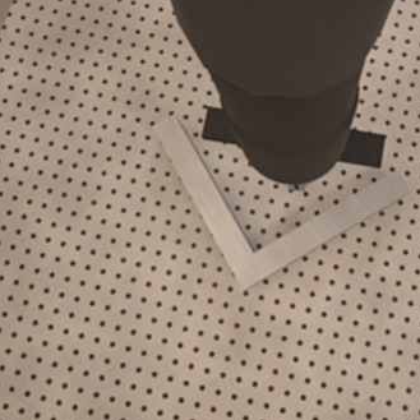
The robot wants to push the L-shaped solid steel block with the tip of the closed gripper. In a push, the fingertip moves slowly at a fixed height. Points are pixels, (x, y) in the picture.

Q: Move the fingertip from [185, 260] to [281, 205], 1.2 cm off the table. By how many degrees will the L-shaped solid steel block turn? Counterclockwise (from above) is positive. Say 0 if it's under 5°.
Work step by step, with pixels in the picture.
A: In the picture, it goes mostly right.
The center of mass is at [267, 212].
The push's line passes through the center of mass.
Pushing right, through the center of mass, slides it with almost no turn.
Answer: 0
